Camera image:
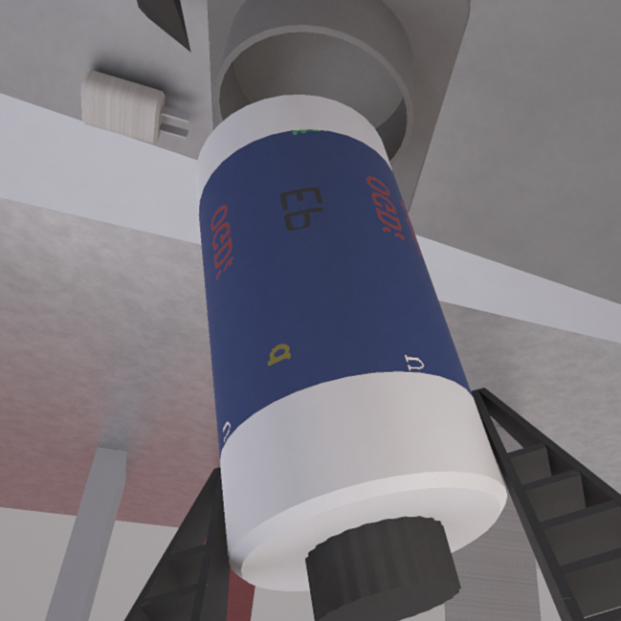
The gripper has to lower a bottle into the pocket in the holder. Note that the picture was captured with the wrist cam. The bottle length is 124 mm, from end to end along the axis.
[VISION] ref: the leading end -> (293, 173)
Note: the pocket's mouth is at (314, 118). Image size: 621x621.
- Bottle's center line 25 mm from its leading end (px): (306, 232)
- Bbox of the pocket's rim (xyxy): [219, 32, 406, 186]
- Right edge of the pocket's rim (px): (404, 136)
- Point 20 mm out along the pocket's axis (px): (308, 162)
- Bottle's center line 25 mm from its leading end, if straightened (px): (283, 236)
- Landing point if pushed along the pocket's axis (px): (301, 125)
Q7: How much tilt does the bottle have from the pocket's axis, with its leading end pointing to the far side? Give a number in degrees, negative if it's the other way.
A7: 5
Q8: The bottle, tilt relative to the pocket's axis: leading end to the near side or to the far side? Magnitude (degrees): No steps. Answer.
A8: 5° to the far side
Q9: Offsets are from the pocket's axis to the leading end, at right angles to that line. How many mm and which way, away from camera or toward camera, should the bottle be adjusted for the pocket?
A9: 3.8 mm toward the camera.
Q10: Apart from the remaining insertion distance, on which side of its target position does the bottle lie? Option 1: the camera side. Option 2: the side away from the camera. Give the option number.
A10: 2
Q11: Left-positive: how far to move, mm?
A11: -3.6 mm
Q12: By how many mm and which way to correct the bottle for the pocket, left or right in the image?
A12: 3.6 mm right
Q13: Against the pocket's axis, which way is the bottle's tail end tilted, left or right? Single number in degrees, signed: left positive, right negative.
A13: -14
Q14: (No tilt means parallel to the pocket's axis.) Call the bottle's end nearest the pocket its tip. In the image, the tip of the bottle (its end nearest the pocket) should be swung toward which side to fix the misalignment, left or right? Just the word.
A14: right
